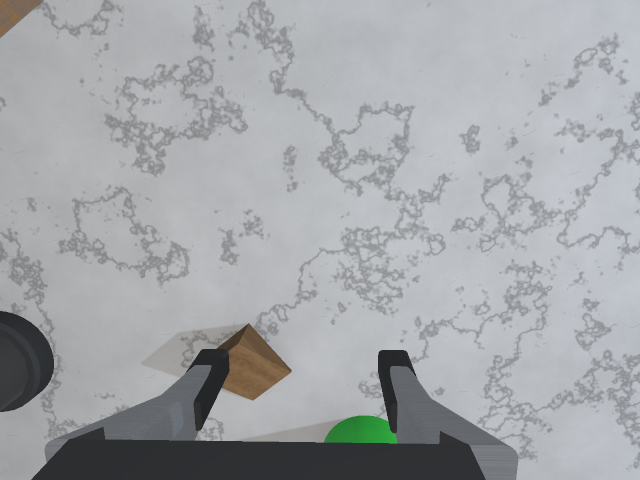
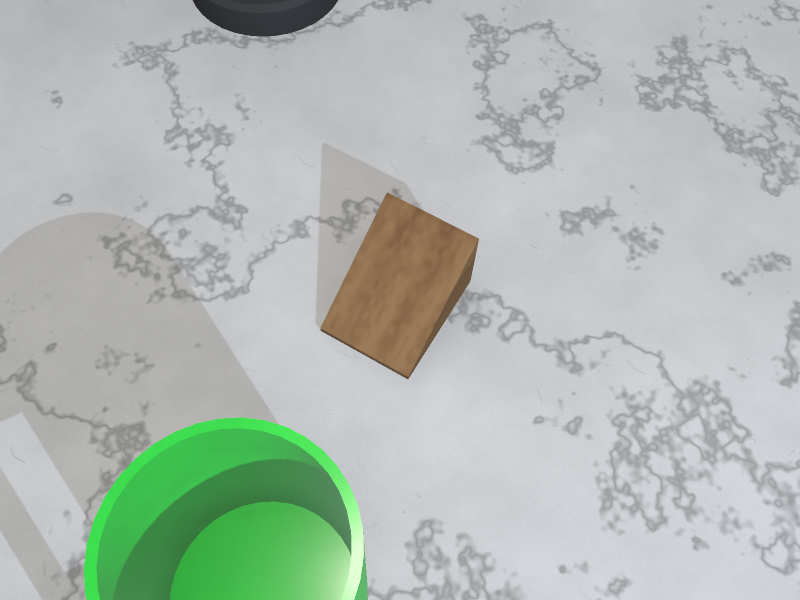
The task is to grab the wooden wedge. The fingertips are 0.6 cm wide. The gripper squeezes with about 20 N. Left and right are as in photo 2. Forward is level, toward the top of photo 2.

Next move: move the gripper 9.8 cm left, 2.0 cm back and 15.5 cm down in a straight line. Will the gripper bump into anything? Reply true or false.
false
